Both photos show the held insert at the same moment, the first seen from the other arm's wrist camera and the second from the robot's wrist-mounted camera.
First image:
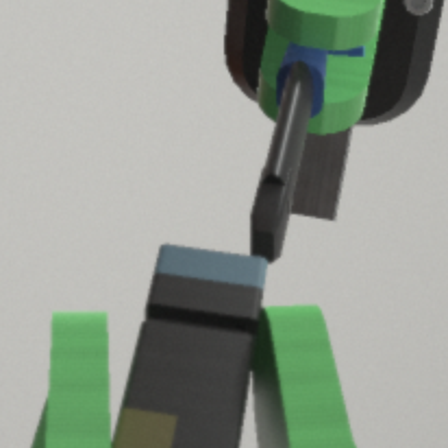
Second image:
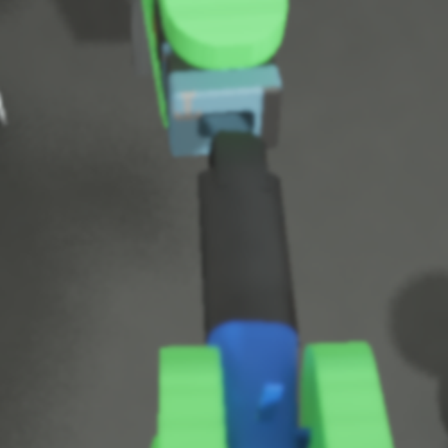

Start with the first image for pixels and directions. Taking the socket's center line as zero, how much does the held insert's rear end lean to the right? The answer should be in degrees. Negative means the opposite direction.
4

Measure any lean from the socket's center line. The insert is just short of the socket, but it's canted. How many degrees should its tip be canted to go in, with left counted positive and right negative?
-4°

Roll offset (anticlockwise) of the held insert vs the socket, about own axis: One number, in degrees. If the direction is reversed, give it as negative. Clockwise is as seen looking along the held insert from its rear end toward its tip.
-6

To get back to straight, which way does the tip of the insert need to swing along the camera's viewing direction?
Away from the camera

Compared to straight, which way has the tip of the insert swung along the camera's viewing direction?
Toward the camera

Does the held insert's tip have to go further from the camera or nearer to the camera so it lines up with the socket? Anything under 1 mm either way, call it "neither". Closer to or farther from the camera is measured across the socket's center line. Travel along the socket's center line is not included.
neither
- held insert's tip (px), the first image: (262, 247)
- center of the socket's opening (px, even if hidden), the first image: (209, 292)
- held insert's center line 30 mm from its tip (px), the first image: (302, 78)
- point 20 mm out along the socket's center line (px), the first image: (236, 145)
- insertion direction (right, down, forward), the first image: [-0.22, 0.57, -0.79]
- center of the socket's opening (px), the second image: (226, 124)
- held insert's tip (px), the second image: (235, 138)
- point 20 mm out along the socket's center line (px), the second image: (255, 264)
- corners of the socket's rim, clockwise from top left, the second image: (197, 113), (256, 109), (254, 134), (197, 139)
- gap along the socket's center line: 6.5 mm
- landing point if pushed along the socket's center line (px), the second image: (226, 96)
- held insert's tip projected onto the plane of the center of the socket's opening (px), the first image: (255, 299)
